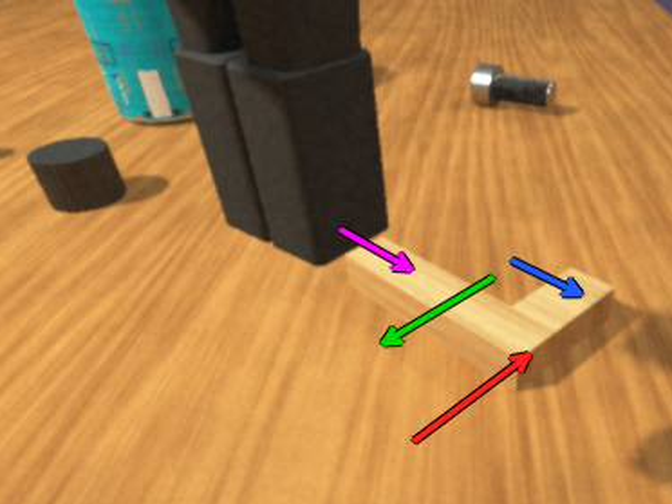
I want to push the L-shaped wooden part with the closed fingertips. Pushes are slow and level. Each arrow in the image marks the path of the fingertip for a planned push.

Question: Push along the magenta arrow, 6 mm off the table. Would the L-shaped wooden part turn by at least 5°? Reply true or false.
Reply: false

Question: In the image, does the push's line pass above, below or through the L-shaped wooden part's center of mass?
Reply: Through it

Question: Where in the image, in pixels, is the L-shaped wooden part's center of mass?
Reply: (474, 307)

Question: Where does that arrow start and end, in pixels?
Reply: From (341, 230) to (409, 268)
